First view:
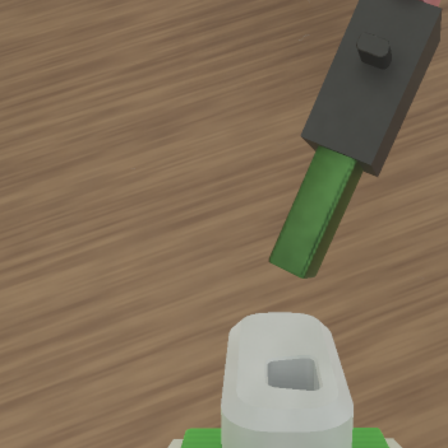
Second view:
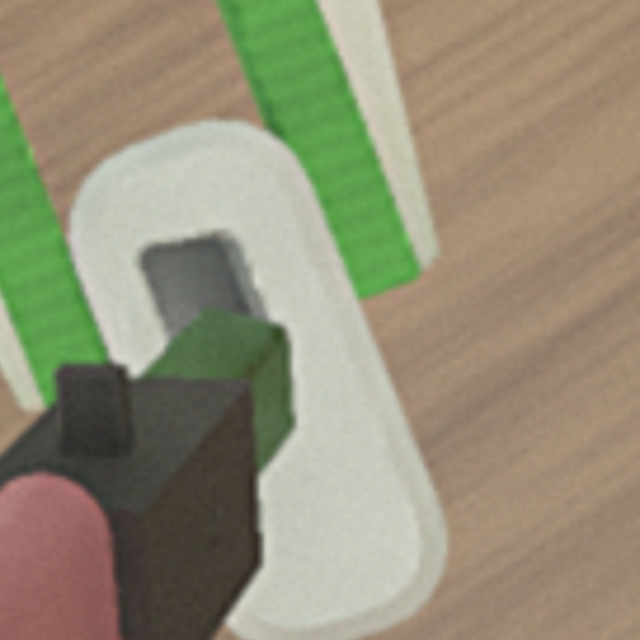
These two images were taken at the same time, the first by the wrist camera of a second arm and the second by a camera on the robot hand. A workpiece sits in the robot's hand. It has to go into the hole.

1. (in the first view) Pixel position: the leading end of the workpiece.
(291, 269)
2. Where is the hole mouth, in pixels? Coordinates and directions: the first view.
(292, 371)
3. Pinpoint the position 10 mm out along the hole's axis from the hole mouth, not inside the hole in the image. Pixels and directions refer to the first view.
(293, 296)
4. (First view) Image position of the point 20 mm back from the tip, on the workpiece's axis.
(357, 120)
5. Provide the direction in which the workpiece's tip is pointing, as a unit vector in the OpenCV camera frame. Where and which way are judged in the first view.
[-0.40, 0.91, 0.14]
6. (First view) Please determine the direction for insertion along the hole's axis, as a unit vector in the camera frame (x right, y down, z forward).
[0.00, 0.95, 0.30]
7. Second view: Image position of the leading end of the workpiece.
(249, 376)
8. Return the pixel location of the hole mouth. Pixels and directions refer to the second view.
(209, 303)
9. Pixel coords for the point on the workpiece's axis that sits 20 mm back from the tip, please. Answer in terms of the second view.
(145, 501)
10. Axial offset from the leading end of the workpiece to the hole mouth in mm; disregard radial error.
12.1 mm
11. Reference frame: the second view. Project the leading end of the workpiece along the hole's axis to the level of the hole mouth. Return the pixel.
(235, 365)
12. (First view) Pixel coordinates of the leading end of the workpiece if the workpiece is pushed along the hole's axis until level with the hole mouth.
(289, 357)
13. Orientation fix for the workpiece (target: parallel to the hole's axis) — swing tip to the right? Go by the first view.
Yes
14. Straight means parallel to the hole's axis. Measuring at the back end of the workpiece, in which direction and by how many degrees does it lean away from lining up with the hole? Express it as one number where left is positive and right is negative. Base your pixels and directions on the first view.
-23°
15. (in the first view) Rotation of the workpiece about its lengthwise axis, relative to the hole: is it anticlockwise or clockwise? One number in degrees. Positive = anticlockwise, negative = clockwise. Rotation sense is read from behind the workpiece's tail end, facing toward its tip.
-19
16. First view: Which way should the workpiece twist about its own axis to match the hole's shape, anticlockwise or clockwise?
Anticlockwise
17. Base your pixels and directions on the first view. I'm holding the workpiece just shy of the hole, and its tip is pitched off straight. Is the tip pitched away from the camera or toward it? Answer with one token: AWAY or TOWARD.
TOWARD
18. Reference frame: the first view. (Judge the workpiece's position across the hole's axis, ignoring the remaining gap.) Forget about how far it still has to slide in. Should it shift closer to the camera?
Yes
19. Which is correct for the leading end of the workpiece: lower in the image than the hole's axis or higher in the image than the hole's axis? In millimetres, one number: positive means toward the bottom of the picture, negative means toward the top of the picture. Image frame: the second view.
4.0
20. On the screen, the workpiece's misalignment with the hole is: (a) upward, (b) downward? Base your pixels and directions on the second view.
(b) downward
